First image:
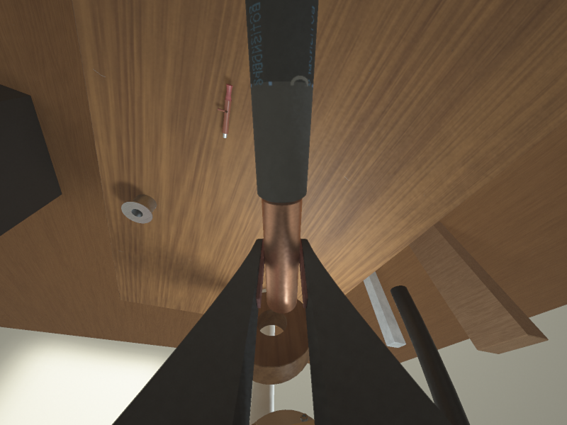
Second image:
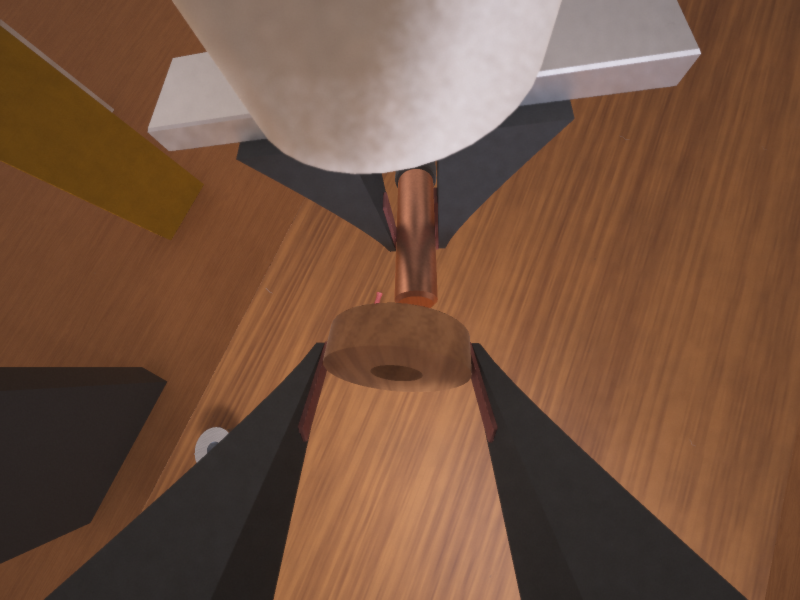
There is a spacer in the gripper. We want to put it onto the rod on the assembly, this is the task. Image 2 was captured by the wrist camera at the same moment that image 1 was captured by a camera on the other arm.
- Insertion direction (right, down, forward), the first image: [0.00, -0.88, -0.47]
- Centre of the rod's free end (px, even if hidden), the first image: (281, 301)
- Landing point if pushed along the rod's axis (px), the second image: (400, 301)
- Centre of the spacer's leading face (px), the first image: (272, 321)
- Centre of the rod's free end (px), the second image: (416, 304)
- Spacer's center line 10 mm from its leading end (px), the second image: (397, 364)
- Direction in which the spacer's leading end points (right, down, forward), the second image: [0.08, -0.86, 0.51]

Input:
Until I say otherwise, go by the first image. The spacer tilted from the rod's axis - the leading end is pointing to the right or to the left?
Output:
Right

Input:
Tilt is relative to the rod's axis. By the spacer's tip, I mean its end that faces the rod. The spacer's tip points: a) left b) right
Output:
b

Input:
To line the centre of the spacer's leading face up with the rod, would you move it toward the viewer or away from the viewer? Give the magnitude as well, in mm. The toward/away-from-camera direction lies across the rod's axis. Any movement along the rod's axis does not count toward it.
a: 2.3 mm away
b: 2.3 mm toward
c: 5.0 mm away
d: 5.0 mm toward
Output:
a
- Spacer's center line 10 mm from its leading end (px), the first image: (271, 334)
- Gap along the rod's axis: 13.8 mm
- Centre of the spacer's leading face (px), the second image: (399, 337)
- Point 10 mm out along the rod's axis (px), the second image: (416, 329)
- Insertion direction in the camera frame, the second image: [0.02, -0.91, 0.42]

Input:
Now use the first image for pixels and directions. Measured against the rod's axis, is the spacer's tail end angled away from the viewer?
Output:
No
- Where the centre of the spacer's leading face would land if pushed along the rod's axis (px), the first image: (271, 305)

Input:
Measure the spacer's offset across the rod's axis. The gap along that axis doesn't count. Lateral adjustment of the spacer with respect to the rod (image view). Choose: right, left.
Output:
Right

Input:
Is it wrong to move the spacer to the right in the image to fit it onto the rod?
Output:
No
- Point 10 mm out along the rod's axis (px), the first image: (281, 313)
